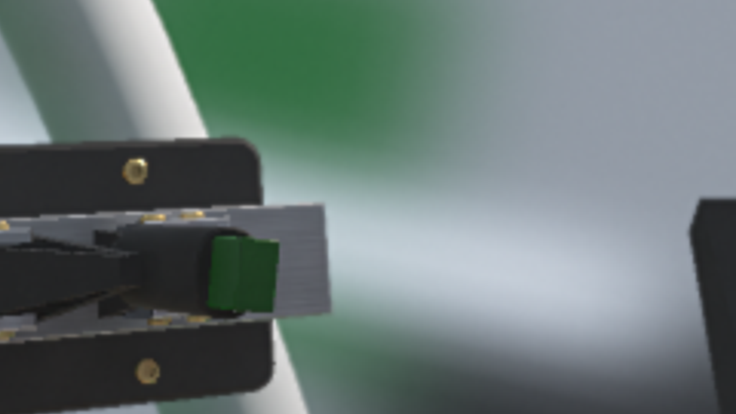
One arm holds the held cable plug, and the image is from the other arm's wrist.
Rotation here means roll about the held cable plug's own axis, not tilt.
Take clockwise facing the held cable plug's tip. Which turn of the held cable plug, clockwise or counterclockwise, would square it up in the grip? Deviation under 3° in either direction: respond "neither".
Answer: Counterclockwise
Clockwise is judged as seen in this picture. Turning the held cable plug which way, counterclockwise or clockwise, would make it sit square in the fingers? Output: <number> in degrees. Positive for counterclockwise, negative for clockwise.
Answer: +8.7
